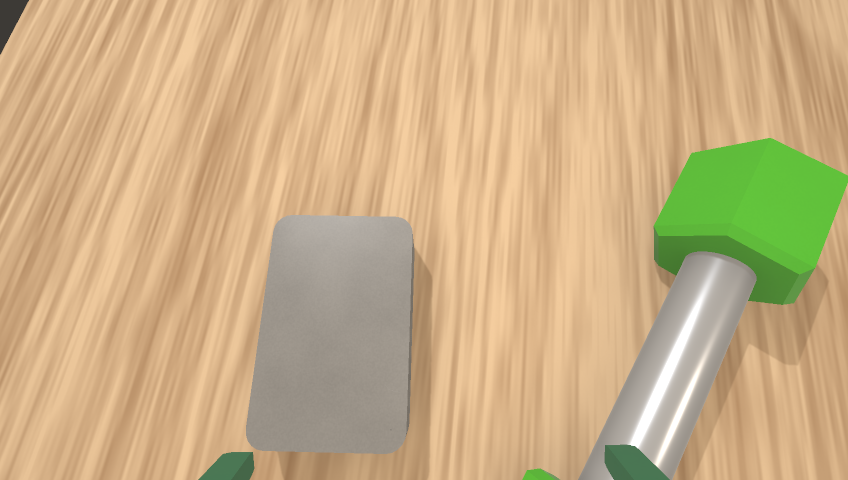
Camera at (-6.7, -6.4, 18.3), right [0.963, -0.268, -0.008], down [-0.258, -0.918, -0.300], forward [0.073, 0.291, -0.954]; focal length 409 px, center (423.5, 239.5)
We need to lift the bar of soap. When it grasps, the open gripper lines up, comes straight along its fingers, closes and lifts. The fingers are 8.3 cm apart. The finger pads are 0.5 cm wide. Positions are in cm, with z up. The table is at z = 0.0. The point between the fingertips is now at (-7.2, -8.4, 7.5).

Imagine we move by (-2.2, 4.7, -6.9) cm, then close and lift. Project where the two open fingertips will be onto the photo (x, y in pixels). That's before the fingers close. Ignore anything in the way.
(252, 322) and (447, 319)

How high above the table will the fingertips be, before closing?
0.6 cm

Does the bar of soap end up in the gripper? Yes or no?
Yes

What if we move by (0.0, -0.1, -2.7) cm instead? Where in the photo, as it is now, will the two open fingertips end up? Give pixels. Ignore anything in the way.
(290, 444) and (568, 438)

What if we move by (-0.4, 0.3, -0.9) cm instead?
(249, 445) and (570, 439)

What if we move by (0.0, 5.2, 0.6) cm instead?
(214, 248) and (534, 242)

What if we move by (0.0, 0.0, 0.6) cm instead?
(242, 465) and (615, 458)
